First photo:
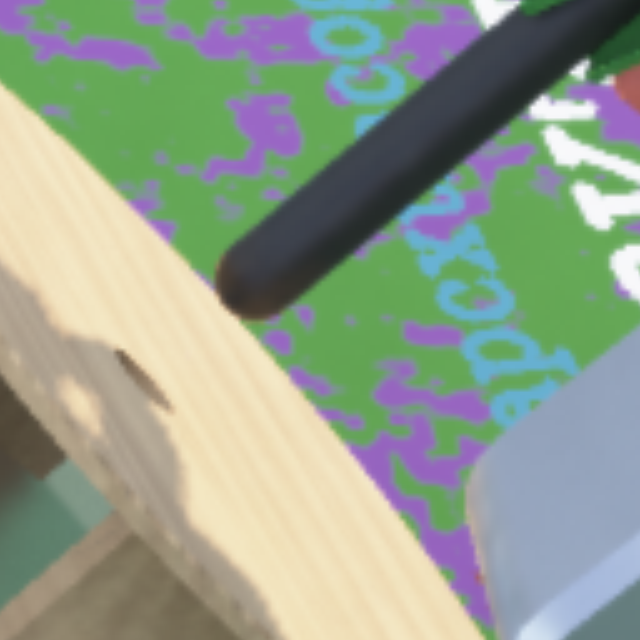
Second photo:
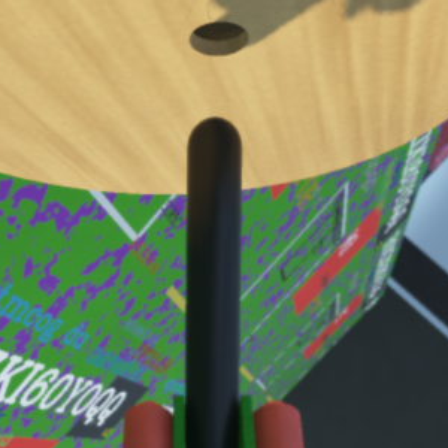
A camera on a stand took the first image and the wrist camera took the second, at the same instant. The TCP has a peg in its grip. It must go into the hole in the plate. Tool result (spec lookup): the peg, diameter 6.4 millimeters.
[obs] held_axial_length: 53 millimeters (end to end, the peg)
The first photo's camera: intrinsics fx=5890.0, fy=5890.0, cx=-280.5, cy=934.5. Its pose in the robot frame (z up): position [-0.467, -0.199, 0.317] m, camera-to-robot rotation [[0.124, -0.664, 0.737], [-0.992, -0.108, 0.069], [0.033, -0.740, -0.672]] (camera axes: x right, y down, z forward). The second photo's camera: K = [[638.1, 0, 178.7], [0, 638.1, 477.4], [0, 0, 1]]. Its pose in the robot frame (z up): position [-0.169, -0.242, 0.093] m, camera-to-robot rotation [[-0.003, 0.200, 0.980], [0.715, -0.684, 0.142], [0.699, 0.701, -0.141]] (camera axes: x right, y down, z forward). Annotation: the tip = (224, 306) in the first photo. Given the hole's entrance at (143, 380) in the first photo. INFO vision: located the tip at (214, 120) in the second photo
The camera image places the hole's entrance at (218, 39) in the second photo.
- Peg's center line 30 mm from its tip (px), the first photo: (535, 45)
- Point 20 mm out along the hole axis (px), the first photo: (344, 202)
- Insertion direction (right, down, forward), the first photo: [-0.72, 0.63, 0.29]
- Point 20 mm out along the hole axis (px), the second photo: (217, 226)
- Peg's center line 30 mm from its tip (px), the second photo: (212, 385)
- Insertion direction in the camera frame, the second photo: [0.00, -1.00, -0.10]
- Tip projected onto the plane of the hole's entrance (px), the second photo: (215, 45)
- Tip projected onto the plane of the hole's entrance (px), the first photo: (144, 377)

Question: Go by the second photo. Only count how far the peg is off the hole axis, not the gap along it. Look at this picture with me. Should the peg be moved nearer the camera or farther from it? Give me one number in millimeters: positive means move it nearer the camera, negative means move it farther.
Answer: +1.1 mm

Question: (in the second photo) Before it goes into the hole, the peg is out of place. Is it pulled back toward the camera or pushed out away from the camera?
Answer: Pushed out

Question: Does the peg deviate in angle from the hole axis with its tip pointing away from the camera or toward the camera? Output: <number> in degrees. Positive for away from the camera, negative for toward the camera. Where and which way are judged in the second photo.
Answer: +2.8

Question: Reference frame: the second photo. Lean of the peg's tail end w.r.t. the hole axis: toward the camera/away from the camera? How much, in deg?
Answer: Toward, 2.8°

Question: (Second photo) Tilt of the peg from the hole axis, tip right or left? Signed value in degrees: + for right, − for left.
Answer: +0.3
